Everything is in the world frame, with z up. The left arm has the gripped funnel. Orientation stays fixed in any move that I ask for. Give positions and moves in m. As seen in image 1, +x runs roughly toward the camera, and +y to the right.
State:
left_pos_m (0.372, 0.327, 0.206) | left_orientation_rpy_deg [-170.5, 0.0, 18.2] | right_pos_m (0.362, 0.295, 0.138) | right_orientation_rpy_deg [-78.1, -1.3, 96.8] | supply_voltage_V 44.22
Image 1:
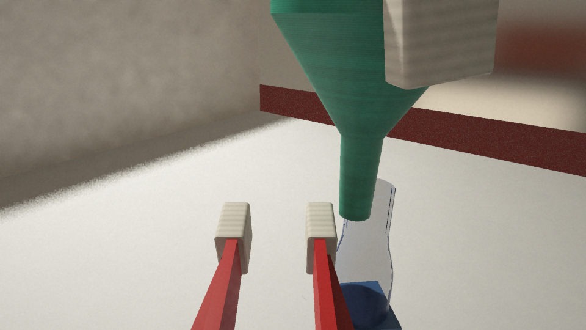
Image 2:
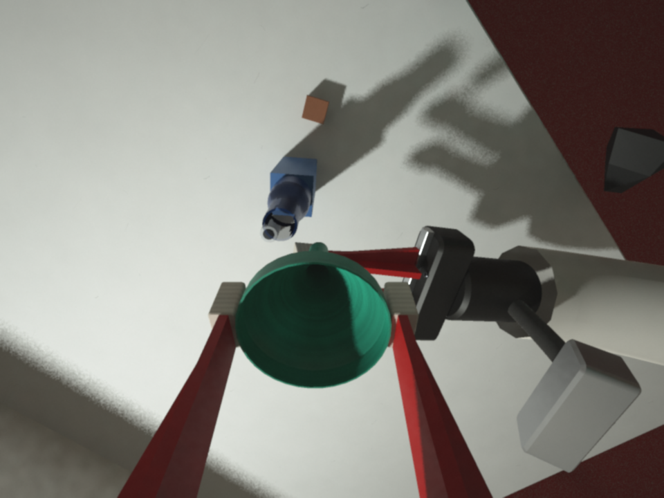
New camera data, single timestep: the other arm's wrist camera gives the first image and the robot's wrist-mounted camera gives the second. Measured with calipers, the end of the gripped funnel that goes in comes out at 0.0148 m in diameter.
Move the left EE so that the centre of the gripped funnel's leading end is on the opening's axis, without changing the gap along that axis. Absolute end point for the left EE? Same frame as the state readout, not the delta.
(0.344, 0.336, 0.206)

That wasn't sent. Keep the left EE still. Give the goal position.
(0.372, 0.327, 0.206)
